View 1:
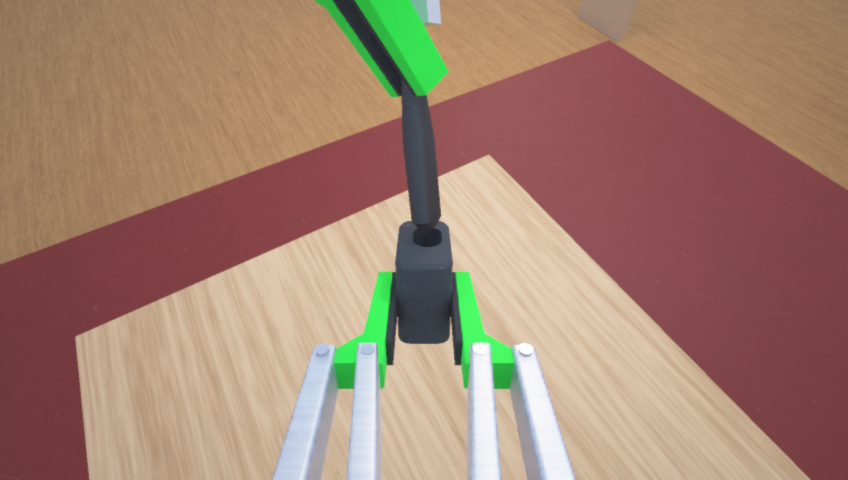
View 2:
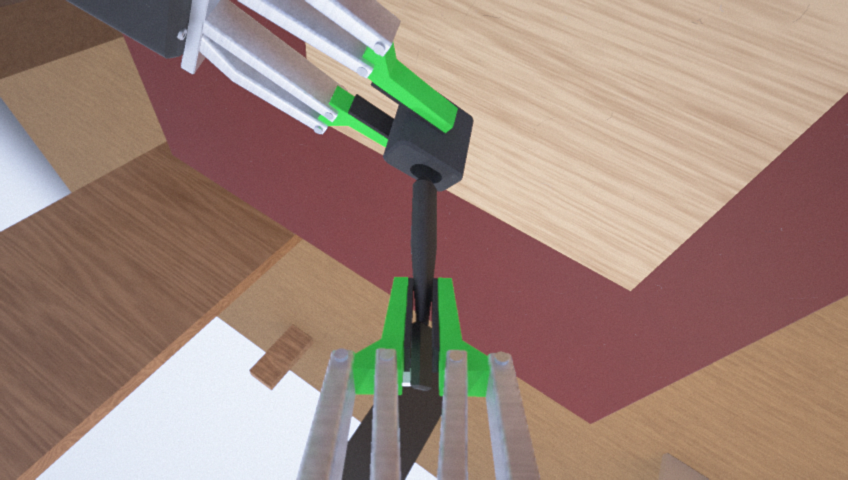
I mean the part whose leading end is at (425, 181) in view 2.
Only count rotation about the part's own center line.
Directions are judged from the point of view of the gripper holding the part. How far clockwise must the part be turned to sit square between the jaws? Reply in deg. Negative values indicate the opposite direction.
+26
